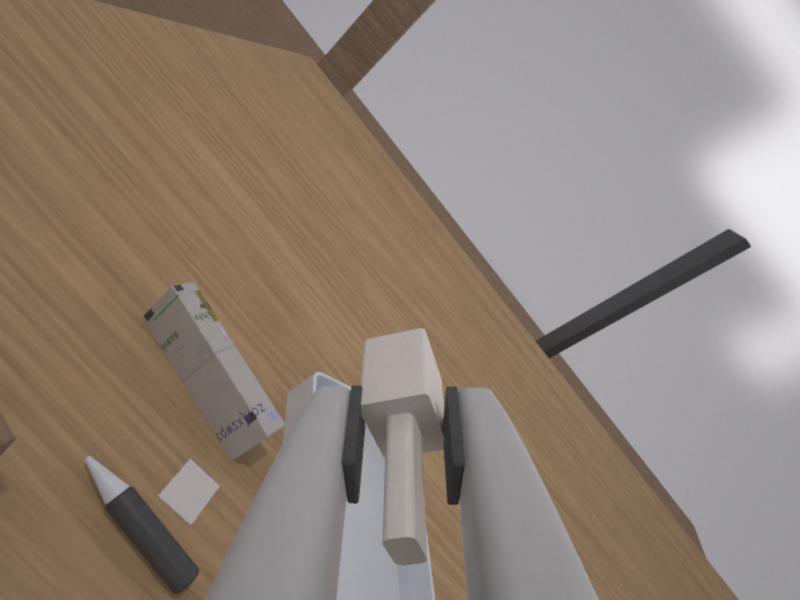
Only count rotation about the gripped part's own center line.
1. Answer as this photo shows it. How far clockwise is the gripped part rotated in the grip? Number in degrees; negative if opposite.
-16
